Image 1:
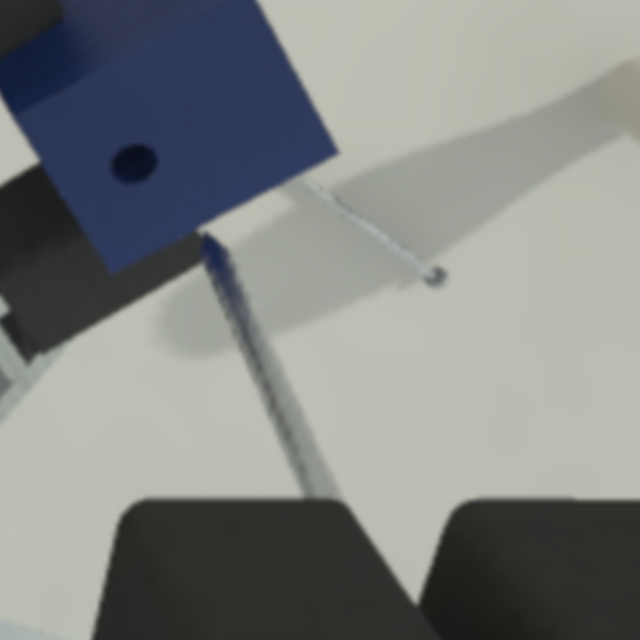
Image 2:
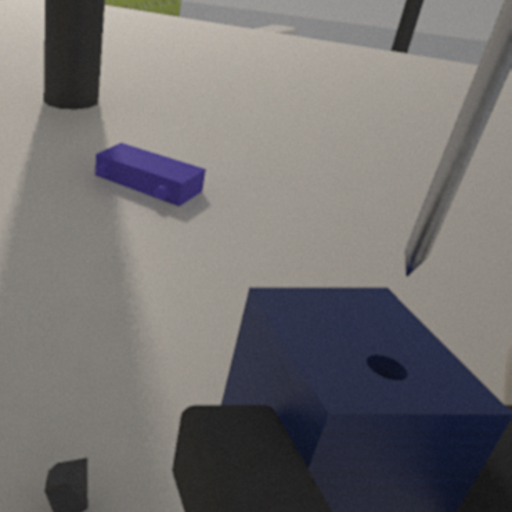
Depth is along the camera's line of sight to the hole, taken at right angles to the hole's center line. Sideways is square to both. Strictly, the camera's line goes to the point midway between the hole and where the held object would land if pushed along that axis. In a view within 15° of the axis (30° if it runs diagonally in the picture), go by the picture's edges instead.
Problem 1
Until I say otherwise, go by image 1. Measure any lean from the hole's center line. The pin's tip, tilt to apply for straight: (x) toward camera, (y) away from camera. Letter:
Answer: x
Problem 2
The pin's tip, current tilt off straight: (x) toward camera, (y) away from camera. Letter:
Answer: y
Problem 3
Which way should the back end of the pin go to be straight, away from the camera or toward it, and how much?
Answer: Away from the camera, 6.5 degrees.
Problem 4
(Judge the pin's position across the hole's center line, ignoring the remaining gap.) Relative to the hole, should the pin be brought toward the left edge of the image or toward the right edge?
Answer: It should be brought toward the left edge.
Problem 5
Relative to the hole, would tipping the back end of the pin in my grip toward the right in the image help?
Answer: Yes
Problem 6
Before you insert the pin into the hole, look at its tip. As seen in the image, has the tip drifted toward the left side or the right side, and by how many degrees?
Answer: The right side, 7.4 degrees
